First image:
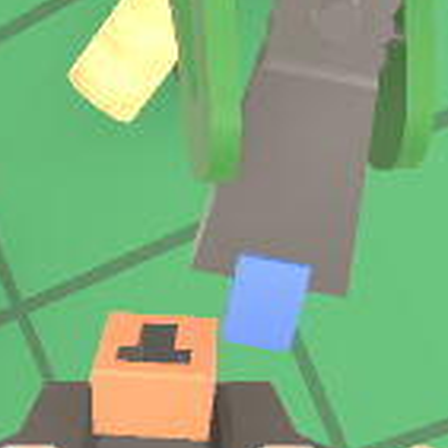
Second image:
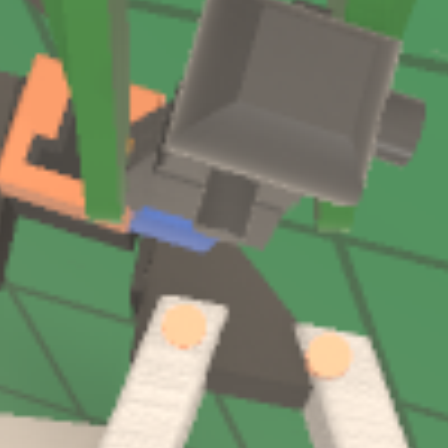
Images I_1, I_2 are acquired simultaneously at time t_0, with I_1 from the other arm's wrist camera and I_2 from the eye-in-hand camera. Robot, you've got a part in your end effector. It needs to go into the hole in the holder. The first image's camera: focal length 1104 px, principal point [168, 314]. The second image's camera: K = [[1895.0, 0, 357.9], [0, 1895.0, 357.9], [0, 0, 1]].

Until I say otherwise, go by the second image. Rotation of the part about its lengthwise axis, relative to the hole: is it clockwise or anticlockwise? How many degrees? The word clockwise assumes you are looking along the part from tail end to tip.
2° anticlockwise
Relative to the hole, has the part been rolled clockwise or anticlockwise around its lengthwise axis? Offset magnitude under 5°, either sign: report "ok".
ok
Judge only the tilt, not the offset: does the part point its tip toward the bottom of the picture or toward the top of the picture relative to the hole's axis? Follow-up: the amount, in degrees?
1° up
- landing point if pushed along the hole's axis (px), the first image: [252, 369]
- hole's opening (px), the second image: [79, 135]
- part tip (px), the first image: [253, 332]
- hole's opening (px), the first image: [156, 342]
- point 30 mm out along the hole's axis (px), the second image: [54, 60]
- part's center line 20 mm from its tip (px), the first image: [293, 165]
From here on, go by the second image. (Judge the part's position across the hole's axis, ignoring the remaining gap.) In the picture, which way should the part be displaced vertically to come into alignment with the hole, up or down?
Up
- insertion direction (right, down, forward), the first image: [0.01, 0.86, 0.51]
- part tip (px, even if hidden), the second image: [174, 206]
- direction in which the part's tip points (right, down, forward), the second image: [-0.25, 0.08, 0.97]
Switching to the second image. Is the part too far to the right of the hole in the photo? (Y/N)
Y
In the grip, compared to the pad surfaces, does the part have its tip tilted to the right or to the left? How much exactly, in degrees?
10° left
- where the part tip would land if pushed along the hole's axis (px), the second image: [175, 214]
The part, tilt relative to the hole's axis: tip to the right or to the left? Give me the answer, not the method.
left
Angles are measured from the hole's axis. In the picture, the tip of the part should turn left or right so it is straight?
right
